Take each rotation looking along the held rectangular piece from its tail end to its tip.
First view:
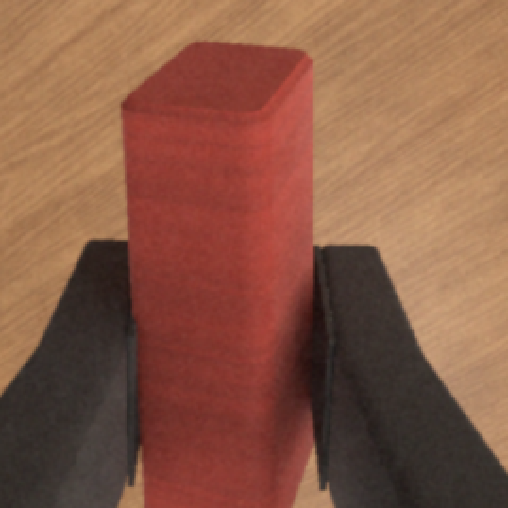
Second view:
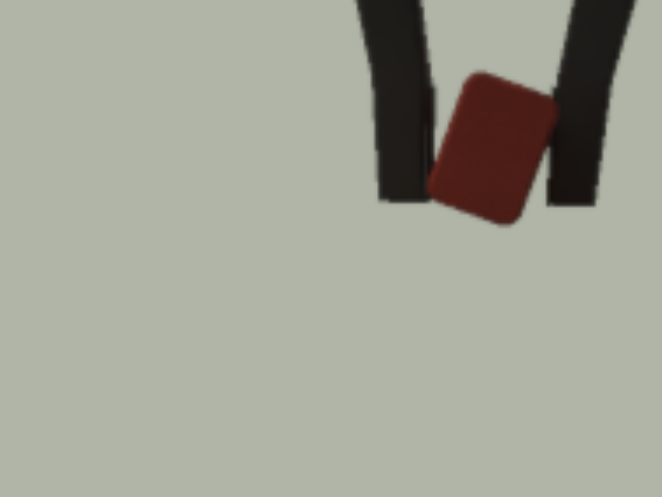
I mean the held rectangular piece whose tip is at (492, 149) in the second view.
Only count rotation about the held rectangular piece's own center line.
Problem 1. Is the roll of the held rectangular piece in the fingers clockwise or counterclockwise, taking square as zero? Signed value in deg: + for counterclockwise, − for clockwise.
+18
